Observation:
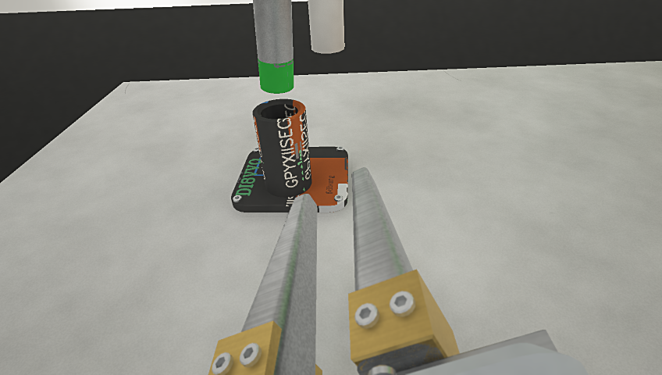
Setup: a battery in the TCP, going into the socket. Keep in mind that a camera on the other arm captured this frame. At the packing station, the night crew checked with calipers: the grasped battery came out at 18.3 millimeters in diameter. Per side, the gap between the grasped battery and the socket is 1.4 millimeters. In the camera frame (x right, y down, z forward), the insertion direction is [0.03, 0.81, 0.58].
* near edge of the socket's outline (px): [280, 117]
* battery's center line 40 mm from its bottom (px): [272, 8]
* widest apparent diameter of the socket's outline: 38 px
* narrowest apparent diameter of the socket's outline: 16 px
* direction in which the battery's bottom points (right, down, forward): [-0.04, 0.79, 0.62]
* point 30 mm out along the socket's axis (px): [272, 55]
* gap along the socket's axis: 12.1 mm
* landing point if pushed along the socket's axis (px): [279, 107]
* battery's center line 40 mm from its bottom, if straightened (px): [267, 7]

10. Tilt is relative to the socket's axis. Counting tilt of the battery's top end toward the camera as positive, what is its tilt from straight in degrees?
3°

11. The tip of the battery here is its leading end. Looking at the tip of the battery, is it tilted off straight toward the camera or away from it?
Away

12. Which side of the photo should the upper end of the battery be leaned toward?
The left.

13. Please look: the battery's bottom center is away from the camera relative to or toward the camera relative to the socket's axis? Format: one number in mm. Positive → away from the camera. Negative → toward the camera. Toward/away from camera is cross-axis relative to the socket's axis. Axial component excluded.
2.3

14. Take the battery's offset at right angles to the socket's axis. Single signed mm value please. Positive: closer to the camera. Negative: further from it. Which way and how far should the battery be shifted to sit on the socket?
2.3
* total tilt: 5°
